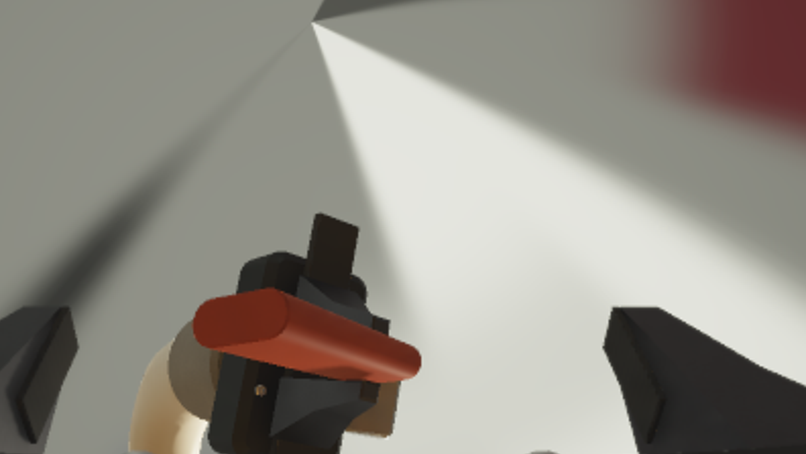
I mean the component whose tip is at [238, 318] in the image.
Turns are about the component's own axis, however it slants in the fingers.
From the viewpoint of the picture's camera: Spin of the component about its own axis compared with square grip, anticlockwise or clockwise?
Anticlockwise
